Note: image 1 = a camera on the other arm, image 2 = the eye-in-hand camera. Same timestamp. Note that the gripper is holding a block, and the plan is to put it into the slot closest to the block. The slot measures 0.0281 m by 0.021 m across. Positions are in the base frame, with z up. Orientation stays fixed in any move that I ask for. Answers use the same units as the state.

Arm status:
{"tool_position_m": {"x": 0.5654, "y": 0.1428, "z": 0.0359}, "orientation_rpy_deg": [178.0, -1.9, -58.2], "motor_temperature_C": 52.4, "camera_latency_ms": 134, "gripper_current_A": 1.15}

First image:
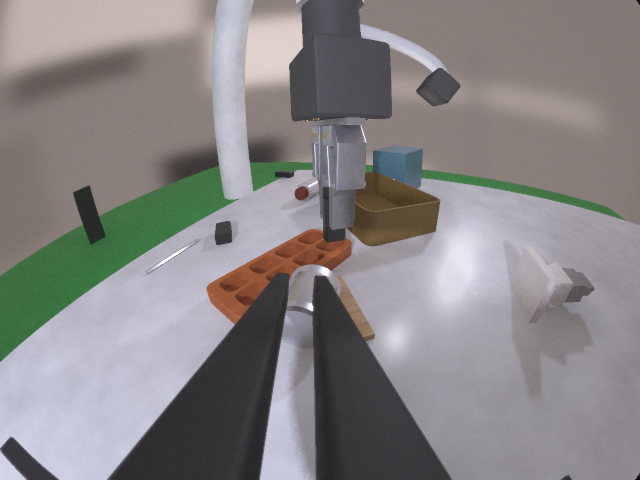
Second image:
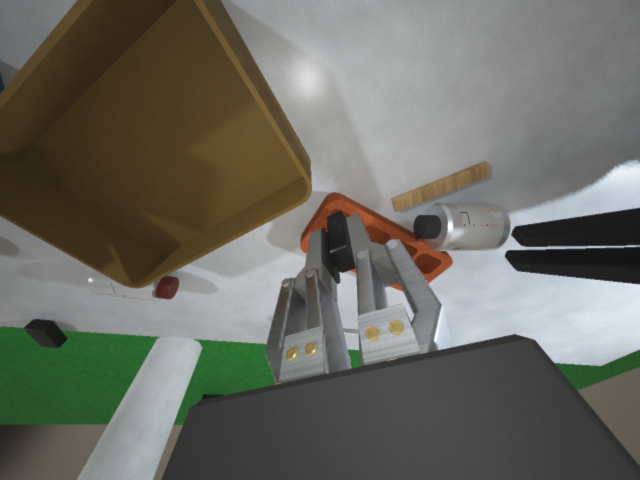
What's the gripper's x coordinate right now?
0.5654

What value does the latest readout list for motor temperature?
52.4 C

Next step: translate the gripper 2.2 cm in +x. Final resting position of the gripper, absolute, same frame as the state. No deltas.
{"x": 0.5874, "y": 0.1428, "z": 0.0359}
